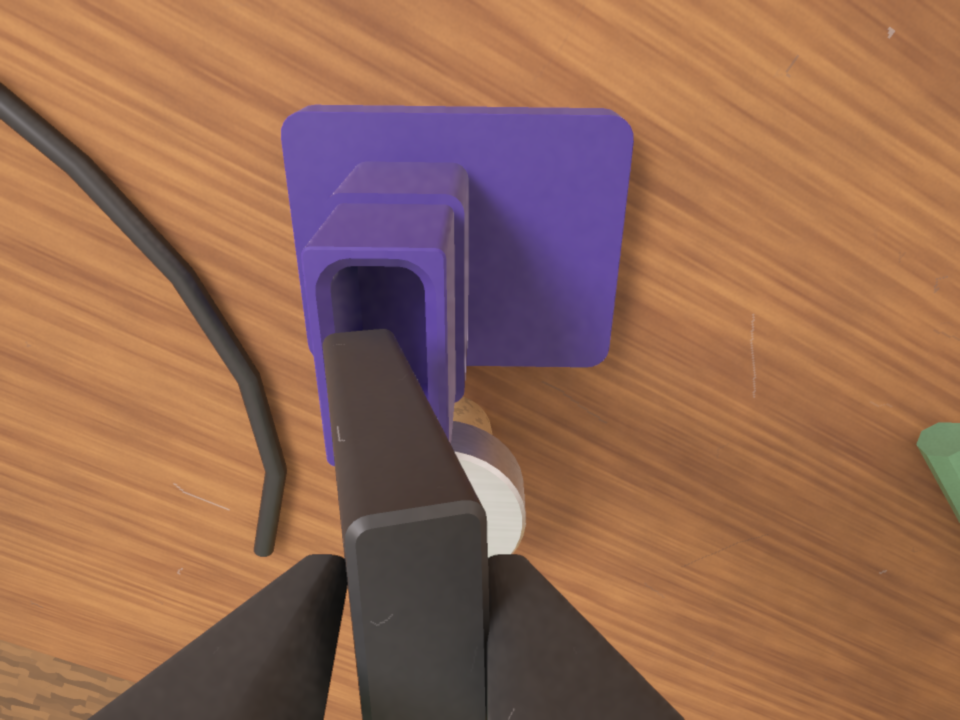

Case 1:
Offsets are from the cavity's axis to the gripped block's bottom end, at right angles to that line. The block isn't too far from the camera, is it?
Yes, it is.
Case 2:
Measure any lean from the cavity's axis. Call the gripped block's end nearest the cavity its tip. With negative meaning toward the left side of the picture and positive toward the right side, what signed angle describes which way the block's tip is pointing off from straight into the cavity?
-11.3°
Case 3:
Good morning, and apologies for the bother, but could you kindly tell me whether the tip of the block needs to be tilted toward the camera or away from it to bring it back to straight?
Toward
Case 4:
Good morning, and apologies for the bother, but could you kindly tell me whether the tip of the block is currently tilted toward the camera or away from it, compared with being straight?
Away
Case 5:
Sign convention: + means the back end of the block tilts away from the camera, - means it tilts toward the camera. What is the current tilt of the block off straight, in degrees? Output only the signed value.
-15.2
